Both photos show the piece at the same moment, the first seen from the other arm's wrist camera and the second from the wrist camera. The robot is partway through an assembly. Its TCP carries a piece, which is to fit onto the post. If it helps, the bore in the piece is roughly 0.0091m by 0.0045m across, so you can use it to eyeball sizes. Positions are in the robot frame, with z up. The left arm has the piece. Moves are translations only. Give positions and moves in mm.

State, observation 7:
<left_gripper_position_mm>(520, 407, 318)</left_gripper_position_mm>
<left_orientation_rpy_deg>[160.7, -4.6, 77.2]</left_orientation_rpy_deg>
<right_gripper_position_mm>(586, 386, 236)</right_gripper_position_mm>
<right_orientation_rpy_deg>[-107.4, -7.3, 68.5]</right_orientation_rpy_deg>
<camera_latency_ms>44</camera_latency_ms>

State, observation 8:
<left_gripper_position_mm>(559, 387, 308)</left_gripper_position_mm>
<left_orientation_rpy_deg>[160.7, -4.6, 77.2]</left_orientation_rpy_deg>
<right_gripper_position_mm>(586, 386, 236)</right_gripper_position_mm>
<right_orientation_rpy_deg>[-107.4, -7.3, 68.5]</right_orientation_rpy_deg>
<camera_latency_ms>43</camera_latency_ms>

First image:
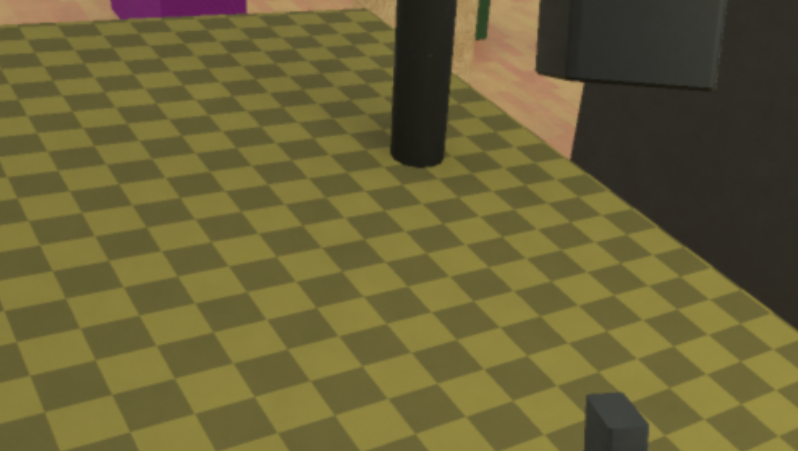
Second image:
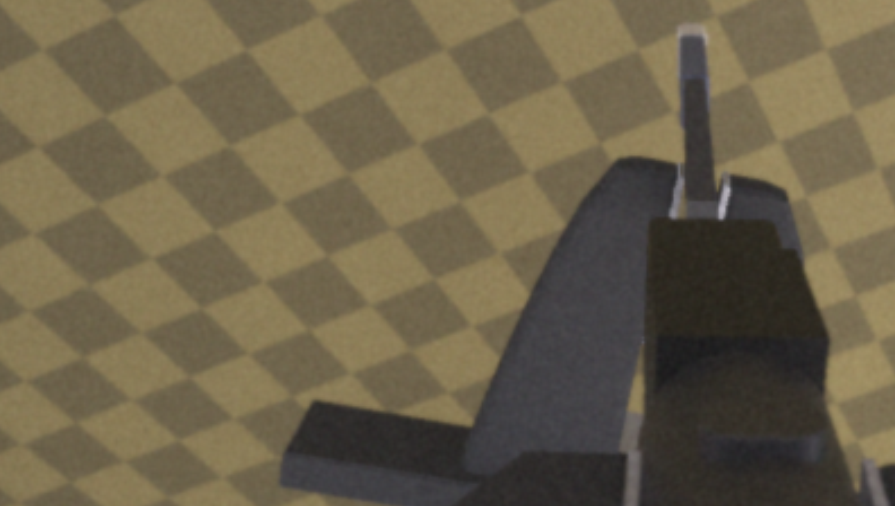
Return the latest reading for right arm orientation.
[-107.4, -7.3, 68.5]
